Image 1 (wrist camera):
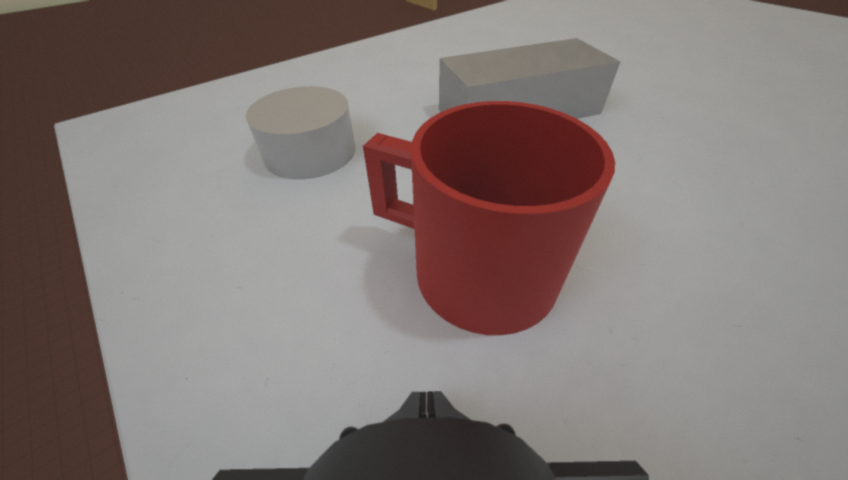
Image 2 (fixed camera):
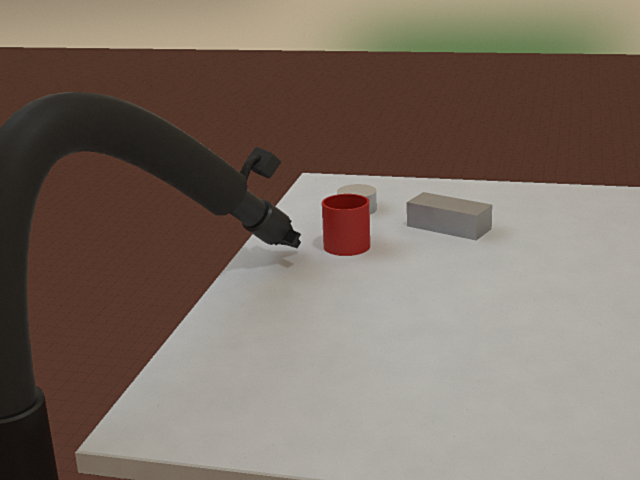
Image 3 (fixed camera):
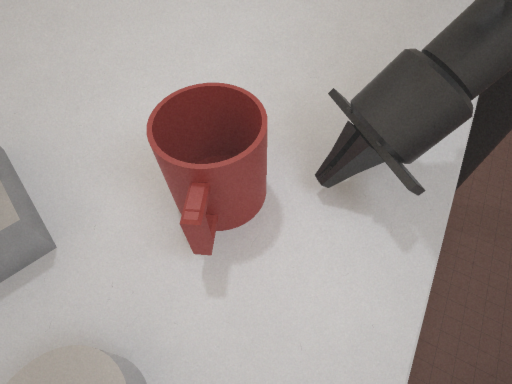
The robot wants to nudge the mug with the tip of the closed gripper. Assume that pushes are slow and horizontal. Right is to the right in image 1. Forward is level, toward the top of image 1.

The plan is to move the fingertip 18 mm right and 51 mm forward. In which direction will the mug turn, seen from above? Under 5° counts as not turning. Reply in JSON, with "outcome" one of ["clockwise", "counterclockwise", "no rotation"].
{"outcome": "no rotation"}

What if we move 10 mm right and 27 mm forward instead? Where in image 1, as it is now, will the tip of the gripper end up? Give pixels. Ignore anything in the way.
(451, 338)

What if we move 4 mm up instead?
(426, 402)

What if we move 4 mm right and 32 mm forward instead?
(435, 327)

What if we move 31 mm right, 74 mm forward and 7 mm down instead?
(485, 262)

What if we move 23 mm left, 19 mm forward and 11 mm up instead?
(365, 345)

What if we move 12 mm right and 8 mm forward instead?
(458, 385)
